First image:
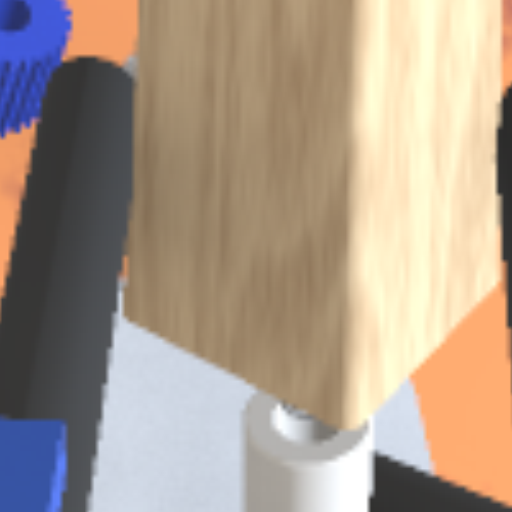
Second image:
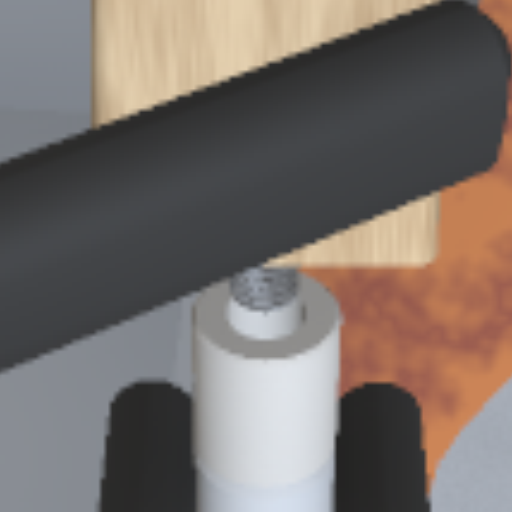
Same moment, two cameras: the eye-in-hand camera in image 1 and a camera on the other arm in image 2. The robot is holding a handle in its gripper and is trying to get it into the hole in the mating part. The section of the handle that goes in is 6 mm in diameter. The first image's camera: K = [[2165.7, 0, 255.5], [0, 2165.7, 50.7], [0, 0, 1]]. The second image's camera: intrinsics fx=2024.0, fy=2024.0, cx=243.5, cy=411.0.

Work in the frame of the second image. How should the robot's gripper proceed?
It's lined up and straight, so guide it straight in.

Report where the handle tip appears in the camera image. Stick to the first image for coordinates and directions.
[309, 401]

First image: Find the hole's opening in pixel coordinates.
[308, 418]

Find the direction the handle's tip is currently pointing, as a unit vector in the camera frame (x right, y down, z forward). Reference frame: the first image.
[-0.01, 0.81, 0.58]

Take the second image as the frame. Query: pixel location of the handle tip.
[264, 291]

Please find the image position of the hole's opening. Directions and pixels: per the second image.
[266, 312]

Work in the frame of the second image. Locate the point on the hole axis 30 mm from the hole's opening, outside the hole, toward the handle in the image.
[269, 12]

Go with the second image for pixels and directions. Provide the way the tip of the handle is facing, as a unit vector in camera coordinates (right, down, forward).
[0.00, 0.72, 0.70]

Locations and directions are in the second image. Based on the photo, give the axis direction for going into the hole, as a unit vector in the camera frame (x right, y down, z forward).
[0.00, 0.72, 0.70]

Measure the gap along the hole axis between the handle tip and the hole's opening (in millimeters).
2.5

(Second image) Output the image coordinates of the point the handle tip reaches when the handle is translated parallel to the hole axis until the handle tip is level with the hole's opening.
[264, 313]

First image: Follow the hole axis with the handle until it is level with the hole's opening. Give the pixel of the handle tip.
[308, 419]
